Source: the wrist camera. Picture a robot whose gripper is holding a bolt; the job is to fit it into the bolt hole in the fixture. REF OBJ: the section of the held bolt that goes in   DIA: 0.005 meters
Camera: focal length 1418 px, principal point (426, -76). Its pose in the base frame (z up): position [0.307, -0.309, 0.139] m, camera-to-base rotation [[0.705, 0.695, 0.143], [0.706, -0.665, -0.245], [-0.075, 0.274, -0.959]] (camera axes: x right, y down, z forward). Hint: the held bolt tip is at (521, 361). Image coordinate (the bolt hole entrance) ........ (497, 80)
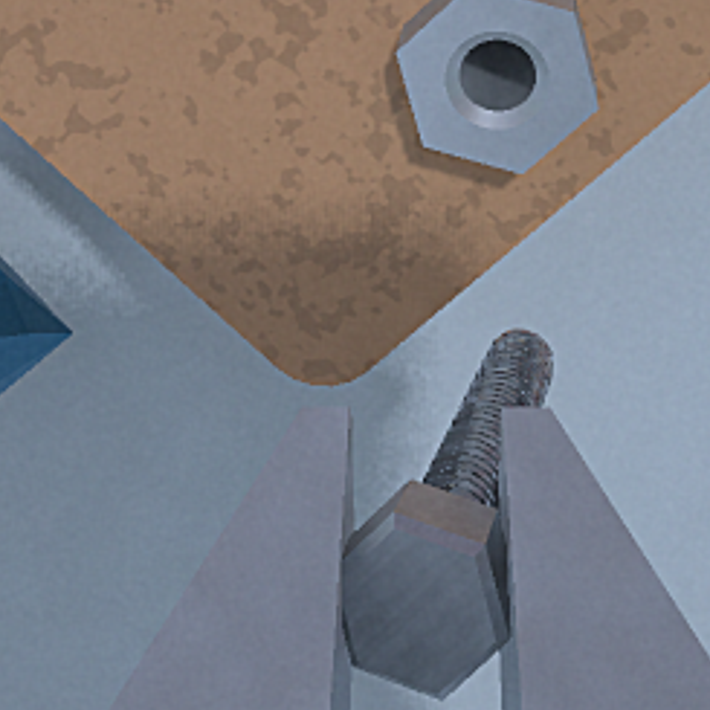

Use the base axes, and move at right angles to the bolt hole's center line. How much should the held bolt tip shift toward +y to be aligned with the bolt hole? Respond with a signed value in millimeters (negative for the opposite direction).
11
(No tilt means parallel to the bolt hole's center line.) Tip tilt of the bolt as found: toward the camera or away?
As found, the tip is tilted 15° away from the camera.
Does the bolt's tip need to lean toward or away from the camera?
It needs to lean toward the camera.
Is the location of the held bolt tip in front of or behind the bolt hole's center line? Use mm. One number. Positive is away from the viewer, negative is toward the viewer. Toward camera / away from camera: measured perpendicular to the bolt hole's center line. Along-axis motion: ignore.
18
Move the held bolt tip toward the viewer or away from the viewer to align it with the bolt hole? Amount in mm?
toward, 18 mm
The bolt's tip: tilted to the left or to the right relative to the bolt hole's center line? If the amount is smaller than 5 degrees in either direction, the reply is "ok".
right
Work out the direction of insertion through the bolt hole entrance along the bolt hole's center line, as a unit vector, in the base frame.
[0.00, 0.00, -1.00]
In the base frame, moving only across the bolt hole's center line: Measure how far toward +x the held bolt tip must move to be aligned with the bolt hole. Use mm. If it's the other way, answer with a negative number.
-14
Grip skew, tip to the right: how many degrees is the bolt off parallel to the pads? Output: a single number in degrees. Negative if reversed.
11
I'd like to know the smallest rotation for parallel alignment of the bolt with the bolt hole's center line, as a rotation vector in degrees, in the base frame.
[6, 16, 0]
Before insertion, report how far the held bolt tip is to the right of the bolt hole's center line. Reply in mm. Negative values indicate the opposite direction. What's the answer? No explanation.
3
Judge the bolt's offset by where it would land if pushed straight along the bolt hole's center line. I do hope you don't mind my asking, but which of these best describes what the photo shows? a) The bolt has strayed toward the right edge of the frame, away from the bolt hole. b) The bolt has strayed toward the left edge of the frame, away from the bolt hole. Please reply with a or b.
a
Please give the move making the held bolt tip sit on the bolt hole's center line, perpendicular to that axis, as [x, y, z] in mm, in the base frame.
[-14.1, 10.9, 0.0]
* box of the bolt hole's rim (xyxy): [458, 44, 536, 116]
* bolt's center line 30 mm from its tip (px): (445, 541)
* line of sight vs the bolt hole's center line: 22 degrees
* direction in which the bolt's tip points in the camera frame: [0.20, -0.01, 0.98]
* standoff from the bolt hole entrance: 10 mm
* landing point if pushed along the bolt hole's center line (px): (522, 288)
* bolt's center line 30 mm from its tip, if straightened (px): (515, 687)
